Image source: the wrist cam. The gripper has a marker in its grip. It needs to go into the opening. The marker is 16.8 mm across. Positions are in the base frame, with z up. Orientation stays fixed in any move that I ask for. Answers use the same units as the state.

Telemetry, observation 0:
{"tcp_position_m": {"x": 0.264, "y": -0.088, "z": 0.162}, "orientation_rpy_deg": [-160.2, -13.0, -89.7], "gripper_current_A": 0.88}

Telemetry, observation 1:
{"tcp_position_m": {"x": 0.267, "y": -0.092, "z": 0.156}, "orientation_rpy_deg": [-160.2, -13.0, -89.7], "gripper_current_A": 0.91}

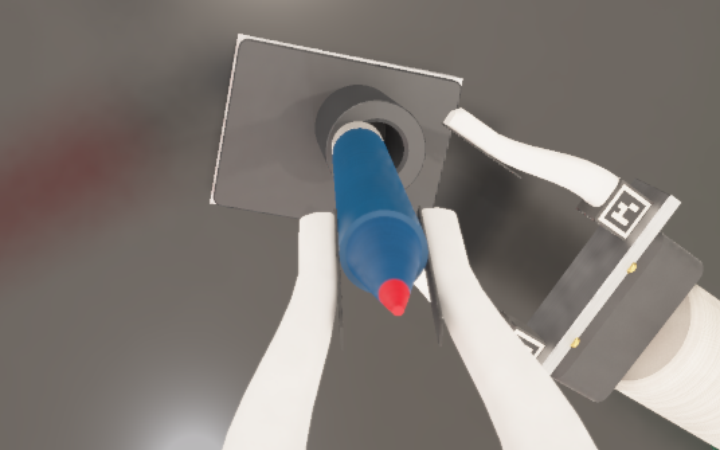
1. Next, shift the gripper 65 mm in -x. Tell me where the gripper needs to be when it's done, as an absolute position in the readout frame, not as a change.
{"x": 0.202, "y": -0.092, "z": 0.156}
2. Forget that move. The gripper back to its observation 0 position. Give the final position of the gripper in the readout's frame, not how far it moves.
{"x": 0.264, "y": -0.088, "z": 0.162}
